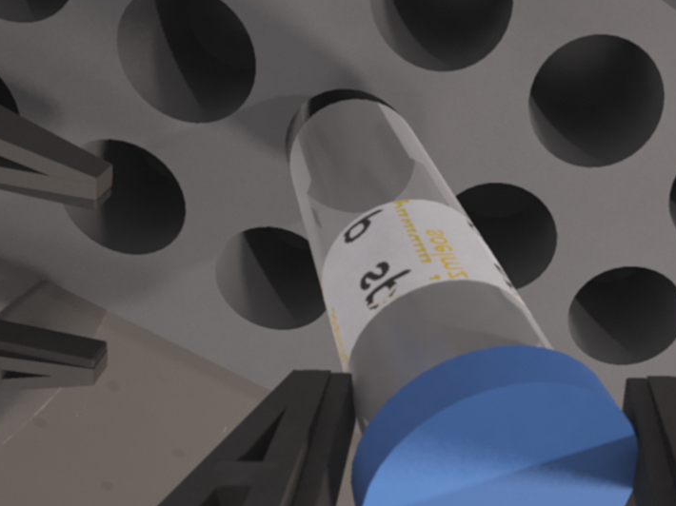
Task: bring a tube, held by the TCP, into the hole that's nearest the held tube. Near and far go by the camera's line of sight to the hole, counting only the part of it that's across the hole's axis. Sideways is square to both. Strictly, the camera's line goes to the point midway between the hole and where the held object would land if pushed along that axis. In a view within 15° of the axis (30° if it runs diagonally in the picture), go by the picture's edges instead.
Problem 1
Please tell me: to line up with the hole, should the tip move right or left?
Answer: left
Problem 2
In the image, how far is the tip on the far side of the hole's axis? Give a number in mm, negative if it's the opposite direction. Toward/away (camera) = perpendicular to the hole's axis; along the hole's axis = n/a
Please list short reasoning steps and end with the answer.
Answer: Tip at (355, 160), hole at (350, 153)
Gap along the axis ≈ 12.0 mm
Pushed straight in, it lands at (363, 139)
Its miss has a component of 18.2 px toward the camera
Scale that way ≈ 4.54 px/mm
Offset = 18.2 / 4.54 = 4.0 mm
Final answer: -4.0
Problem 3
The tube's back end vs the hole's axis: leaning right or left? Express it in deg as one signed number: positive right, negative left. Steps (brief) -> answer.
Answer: Tip at (355, 160)
50 mm back along its center line: (414, 293)
If it were straight, that would be at (301, 291)
The difference has a component of 104.8 px right
At about 7.15 px/mm, that's 104.8 / 7.15 = 14.7 mm
Its back end leans asin(14.7 / 50) = 17° that way, so its tip points left
Final answer: 17
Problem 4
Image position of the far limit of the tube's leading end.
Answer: (335, 211)
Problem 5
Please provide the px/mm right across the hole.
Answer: 5.0
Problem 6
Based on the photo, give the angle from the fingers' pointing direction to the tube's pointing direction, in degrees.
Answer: 18
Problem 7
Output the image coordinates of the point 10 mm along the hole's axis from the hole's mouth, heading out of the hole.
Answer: (342, 171)
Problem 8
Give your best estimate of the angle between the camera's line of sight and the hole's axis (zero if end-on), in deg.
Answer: 23
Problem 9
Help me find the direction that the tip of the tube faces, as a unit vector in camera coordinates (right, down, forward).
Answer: [-0.29, -0.53, 0.80]
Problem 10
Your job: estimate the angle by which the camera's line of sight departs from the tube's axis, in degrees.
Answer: 24
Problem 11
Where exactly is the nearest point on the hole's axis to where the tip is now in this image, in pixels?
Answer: (340, 175)
